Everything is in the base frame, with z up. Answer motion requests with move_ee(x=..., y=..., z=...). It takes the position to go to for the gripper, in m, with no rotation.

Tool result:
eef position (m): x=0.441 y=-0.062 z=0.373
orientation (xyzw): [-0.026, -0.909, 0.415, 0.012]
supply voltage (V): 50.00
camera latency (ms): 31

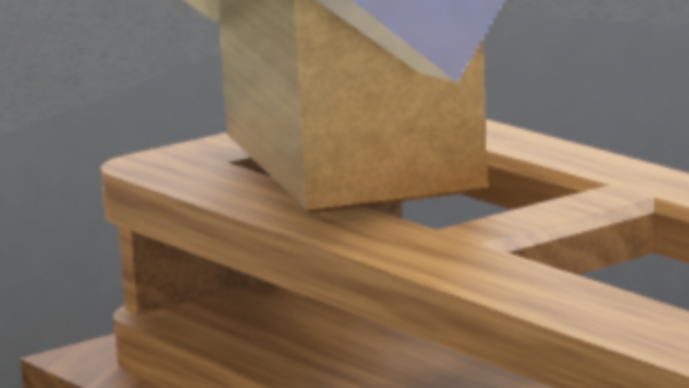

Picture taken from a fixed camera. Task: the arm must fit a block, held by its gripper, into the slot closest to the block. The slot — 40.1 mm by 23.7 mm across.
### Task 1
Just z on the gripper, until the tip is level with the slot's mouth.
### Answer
move_ee(x=0.441, y=-0.062, z=0.371)
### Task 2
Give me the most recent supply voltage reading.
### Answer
50.00 V
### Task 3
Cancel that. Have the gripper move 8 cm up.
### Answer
move_ee(x=0.441, y=-0.062, z=0.453)
